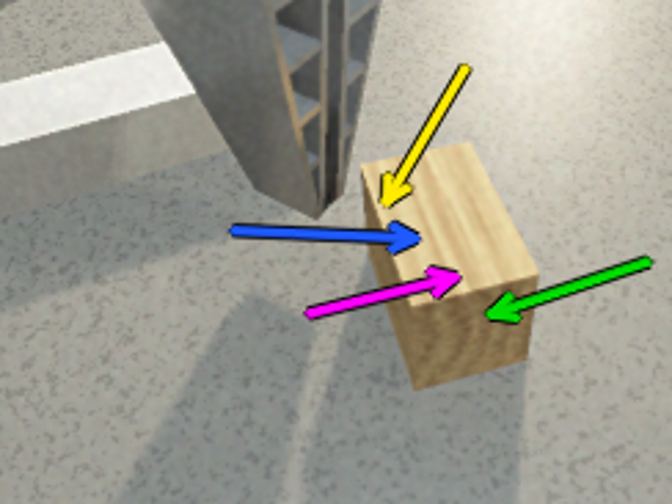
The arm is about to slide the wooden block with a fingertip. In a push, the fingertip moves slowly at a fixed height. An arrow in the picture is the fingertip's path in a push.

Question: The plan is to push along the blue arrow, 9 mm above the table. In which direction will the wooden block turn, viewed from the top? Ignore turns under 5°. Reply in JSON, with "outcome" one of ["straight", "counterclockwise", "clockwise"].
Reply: {"outcome": "clockwise"}
